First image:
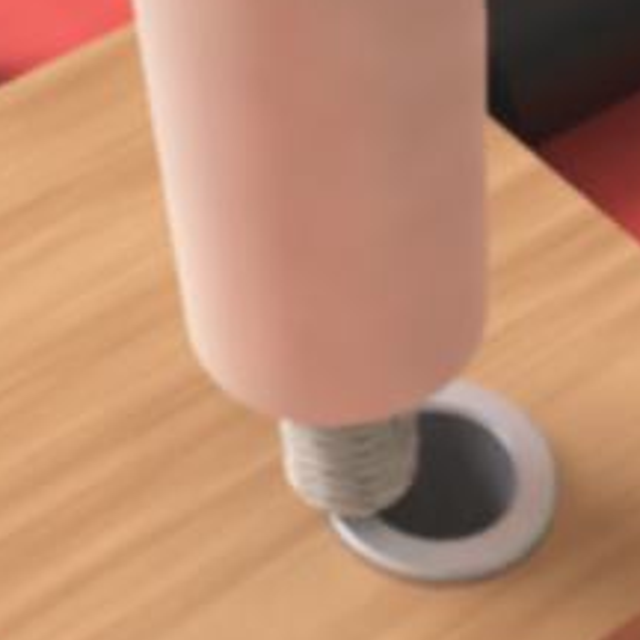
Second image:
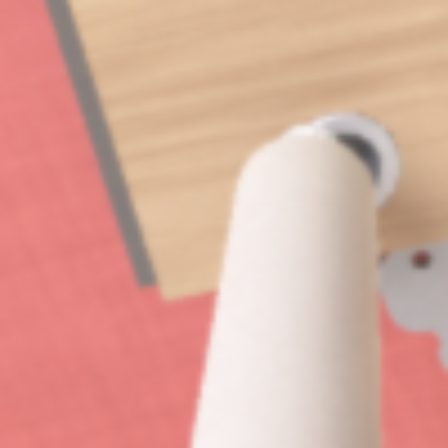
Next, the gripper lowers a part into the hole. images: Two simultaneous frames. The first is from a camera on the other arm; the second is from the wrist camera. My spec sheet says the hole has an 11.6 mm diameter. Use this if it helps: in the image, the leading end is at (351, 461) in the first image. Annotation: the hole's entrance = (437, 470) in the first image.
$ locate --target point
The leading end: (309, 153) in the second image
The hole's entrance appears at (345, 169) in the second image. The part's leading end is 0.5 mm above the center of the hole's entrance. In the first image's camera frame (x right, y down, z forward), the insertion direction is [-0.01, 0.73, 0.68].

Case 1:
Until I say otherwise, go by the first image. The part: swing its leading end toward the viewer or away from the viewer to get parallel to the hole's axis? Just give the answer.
toward
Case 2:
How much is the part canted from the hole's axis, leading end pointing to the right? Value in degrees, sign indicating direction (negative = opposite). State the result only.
+5
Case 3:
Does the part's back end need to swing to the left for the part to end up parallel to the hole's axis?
no
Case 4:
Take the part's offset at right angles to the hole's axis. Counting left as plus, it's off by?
6.3 mm
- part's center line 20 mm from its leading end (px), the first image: (336, 285)
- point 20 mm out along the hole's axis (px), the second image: (355, 224)
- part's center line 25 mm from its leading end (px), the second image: (304, 220)
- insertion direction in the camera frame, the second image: [-0.08, -0.57, 0.82]
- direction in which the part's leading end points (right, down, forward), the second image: [0.00, -0.56, 0.83]
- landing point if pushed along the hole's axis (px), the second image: (309, 151)
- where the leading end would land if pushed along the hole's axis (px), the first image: (351, 466)
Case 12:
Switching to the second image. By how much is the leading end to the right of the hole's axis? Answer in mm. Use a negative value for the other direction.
-5.0
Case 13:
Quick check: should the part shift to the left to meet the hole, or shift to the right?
It should shift to the right.
